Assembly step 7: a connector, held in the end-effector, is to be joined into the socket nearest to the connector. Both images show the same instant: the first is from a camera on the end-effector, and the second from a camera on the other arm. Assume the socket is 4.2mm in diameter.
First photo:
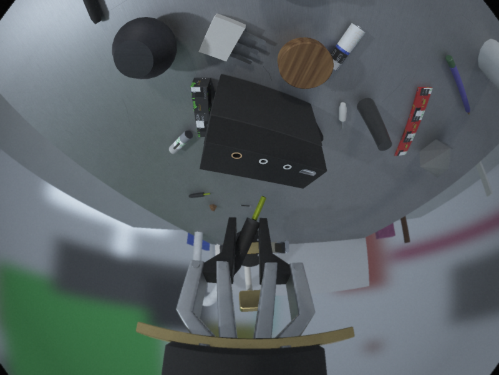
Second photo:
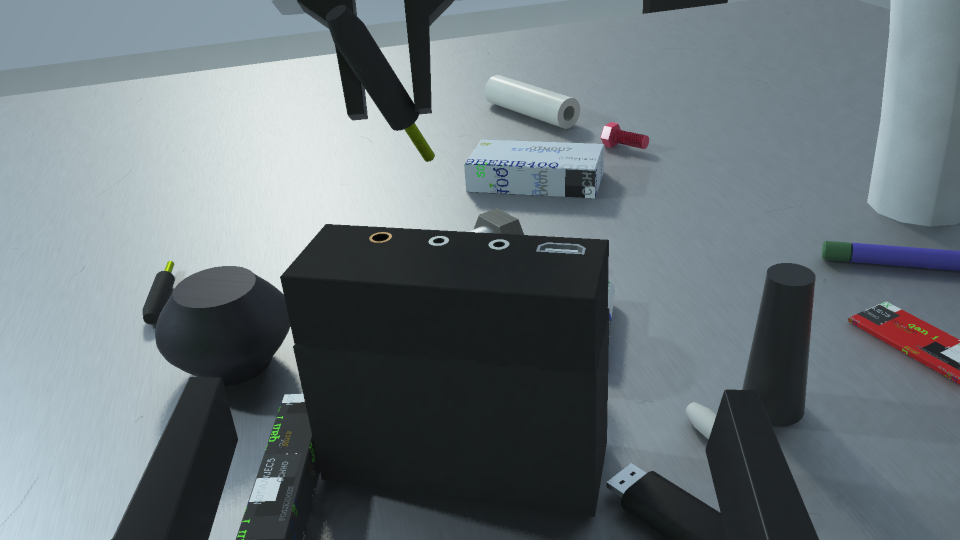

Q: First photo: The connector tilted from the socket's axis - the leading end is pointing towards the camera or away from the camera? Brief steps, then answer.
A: If it were straight, the connector would be seen about 67° from end-on
It's seen about 81° from end-on
Its back end leans 81 - 67 = 14° away from the camera, so its leading end points towards the camera
Answer: towards
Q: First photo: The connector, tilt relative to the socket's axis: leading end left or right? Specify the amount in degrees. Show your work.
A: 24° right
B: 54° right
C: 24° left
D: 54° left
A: Leading end at [264, 196]
30 mm back along its center line: [246, 235]
If it were straight, that would be at [264, 238]
The difference has a component of 17.9 px left
At about 1.48 px/mm, that's 17.9 / 1.48 = 12.1 mm
Its back end leans asin(12.1 / 30) = 24° that way, so its leading end points right
Answer: A
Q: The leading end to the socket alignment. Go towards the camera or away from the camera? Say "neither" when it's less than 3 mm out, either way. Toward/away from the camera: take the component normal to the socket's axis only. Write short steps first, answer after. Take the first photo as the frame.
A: The first photo: leading end at [264, 196], socket at [263, 161]
The second photo: leading end at [430, 158], socket at [438, 240]
Let g be the gap along the axis, d the offset away from the first photo's camera, and s the offset to the right in the first photo
s ≈ 0.1 mm
In the first photo it looks 24.7 mm out along the axis: 0.83 g + 0.56 d = 24.7
In the second photo it looks 27.7 mm out along the axis: 0.88 g - 0.46 d + 0.04 s = 27.7
Solving: g = 30.7 mm, d = -1.4 mm
Answer: neither
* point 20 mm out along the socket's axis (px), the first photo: [263, 184]
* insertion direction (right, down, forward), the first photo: [0.02, -0.91, 0.41]
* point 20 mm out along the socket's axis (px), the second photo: [433, 189]
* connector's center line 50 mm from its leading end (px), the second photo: [353, 39]
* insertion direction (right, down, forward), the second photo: [0.06, 0.86, 0.50]
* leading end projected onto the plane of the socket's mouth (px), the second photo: [438, 239]
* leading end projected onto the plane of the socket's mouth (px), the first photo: [263, 160]
